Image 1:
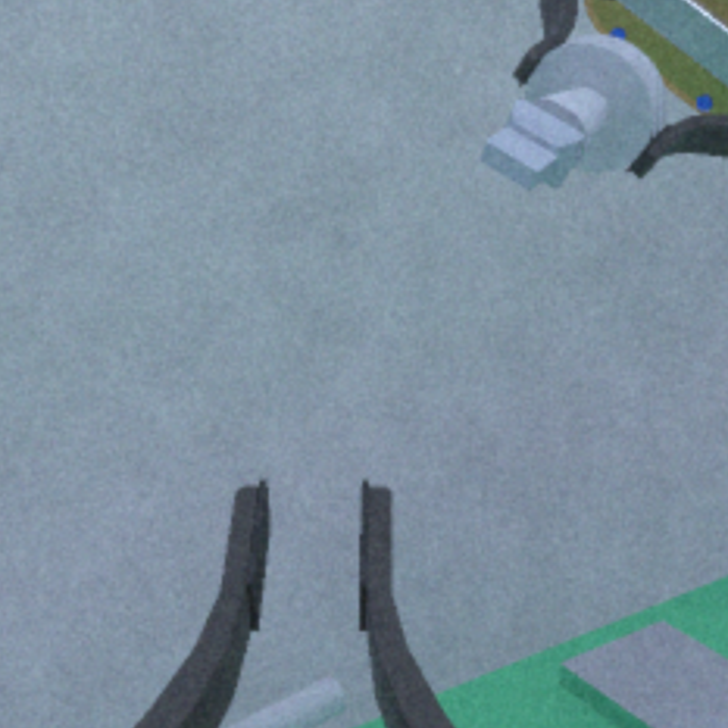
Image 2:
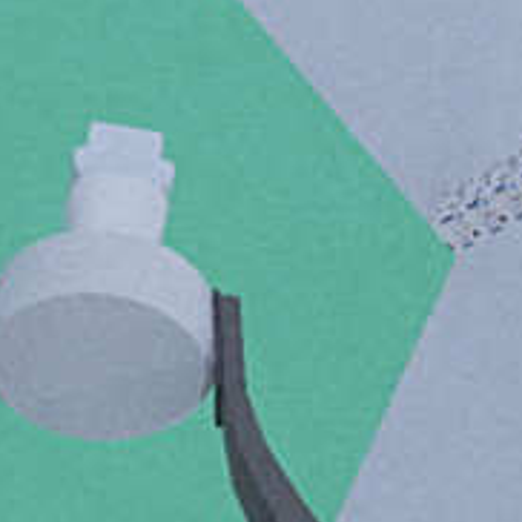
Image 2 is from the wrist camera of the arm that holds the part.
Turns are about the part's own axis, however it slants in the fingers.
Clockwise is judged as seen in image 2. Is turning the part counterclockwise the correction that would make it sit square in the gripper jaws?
Yes

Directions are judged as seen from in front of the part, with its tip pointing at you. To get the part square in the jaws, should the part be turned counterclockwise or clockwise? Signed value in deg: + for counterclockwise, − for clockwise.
-10.7

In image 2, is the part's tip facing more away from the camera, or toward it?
Away

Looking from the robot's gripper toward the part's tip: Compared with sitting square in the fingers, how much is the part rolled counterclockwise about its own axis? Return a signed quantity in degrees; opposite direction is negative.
-10.7

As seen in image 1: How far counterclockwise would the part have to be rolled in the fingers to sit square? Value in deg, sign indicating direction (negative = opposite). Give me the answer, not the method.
-10.7
